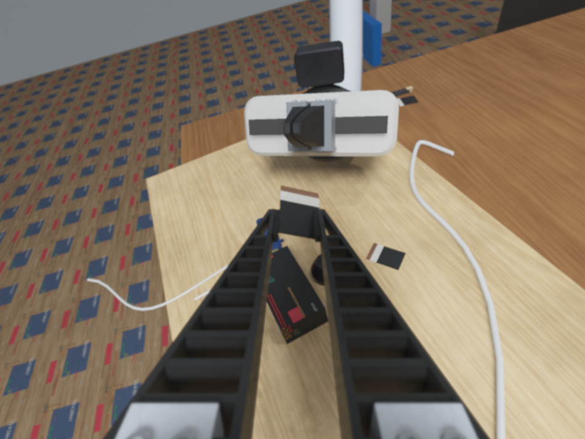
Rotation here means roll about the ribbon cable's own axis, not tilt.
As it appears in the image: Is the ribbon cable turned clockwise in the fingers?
Yes
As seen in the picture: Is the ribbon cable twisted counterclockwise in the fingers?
No
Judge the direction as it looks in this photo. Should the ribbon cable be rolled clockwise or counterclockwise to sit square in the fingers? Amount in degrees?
Counterclockwise, 17 degrees
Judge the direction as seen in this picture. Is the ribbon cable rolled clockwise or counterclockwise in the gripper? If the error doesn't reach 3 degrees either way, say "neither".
Clockwise
